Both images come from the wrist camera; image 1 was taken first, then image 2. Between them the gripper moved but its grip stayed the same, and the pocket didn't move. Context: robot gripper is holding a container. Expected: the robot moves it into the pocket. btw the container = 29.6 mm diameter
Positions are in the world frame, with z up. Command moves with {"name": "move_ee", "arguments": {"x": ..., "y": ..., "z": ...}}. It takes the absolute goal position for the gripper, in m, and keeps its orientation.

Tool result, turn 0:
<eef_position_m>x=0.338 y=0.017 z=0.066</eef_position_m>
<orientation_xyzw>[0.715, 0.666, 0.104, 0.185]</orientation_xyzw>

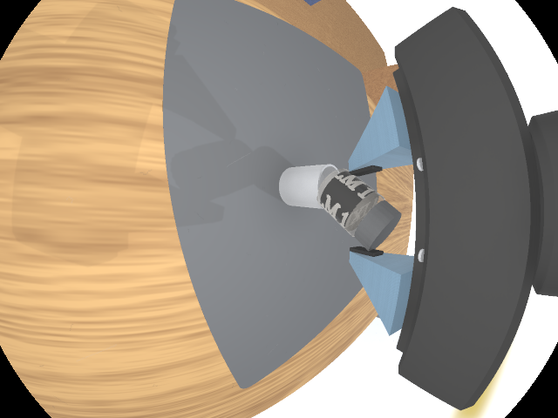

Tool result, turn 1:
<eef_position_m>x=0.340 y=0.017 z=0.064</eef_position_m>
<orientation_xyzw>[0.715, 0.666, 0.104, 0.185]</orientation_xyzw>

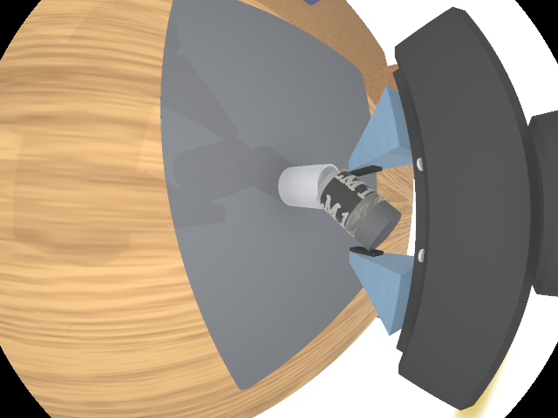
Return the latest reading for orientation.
[0.715, 0.666, 0.104, 0.185]
